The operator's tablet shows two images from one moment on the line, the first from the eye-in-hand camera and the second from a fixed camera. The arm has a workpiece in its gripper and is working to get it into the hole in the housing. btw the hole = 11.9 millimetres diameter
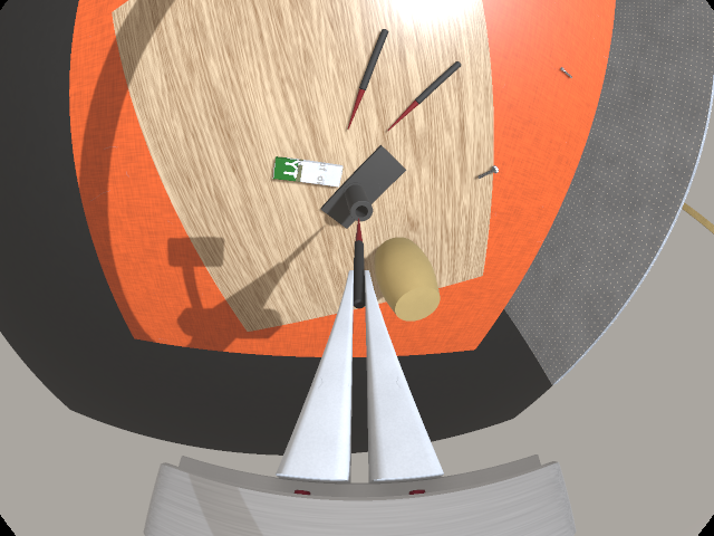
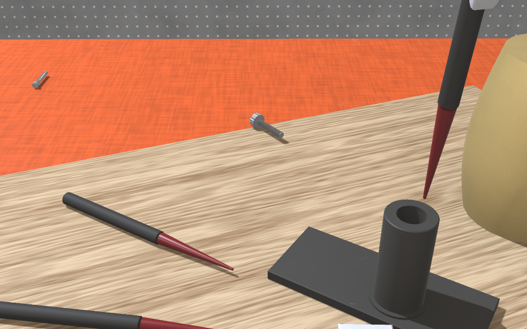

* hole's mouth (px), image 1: (361, 211)
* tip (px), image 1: (358, 218)
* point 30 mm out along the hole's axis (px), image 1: (367, 227)
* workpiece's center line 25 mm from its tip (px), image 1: (358, 232)
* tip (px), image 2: (424, 197)
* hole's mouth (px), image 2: (411, 214)
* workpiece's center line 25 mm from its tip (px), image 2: (437, 145)
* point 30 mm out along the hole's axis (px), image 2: (422, 148)
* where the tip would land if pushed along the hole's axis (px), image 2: (420, 221)
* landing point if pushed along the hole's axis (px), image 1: (356, 213)
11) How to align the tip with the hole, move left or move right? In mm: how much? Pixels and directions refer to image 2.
4 mm left
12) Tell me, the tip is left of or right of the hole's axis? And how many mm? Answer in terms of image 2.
4 mm right
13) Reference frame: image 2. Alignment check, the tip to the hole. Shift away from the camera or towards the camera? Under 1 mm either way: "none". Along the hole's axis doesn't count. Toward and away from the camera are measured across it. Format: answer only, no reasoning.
away
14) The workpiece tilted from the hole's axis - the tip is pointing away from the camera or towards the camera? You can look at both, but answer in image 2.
away
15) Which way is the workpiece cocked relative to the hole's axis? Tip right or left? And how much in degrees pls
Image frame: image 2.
3° left
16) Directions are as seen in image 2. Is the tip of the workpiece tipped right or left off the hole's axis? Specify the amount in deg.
3° left
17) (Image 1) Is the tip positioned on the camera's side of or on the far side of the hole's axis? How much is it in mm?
0 mm
